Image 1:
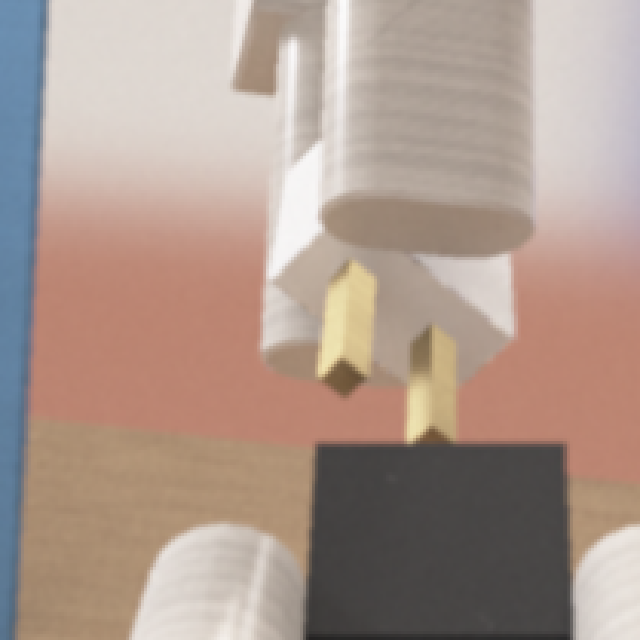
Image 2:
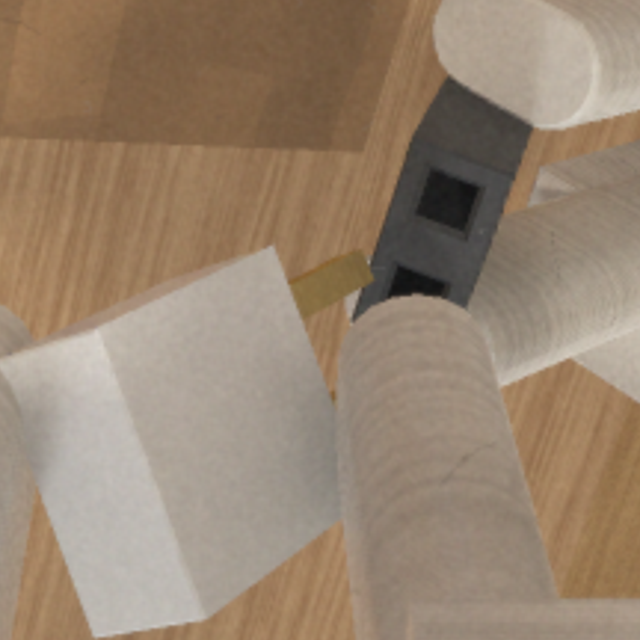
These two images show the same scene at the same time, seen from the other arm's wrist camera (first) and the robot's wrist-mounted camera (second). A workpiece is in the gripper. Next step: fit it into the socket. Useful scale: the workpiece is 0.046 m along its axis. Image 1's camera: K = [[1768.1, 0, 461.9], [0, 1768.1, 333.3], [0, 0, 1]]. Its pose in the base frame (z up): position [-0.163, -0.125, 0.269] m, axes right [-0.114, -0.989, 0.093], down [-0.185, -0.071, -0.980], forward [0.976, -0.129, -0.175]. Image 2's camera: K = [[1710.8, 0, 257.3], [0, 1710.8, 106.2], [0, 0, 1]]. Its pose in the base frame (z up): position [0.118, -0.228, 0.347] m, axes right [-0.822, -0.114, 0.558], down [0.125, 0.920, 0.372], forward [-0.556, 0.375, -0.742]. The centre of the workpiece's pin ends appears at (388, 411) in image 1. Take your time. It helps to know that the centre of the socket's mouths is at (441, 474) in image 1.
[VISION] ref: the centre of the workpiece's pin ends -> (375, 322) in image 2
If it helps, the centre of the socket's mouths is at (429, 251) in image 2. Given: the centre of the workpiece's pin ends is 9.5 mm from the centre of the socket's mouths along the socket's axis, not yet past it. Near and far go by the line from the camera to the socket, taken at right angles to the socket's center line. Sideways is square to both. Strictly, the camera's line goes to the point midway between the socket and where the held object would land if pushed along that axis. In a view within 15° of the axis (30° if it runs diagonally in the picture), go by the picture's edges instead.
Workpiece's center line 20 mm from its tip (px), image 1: (393, 310)
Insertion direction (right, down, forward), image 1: [0.00, 0.77, -0.64]
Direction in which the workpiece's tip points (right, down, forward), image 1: [0.01, 0.52, -0.85]
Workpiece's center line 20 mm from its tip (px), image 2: (269, 384)
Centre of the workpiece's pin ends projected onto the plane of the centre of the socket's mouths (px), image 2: (393, 286)
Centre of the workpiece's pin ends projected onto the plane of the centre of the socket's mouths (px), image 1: (385, 489)
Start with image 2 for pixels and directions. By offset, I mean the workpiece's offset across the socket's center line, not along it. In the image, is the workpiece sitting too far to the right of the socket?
No
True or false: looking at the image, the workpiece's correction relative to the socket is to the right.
True
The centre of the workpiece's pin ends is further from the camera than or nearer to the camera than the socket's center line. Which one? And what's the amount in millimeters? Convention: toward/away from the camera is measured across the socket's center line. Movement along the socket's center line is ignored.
6 mm further
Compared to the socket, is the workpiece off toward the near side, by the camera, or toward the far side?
Toward the far side, 6 mm.
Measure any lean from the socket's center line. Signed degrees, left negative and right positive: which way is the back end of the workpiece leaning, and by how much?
-19°
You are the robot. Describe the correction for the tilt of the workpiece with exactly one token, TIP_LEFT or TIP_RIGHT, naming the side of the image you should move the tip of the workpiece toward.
TIP_LEFT
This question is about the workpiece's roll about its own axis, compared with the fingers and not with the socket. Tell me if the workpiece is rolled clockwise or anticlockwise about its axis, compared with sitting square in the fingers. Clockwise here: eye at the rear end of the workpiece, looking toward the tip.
Anticlockwise
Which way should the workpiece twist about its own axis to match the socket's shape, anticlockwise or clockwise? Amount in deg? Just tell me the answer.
43° clockwise
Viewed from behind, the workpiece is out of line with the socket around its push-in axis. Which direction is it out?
Counterclockwise
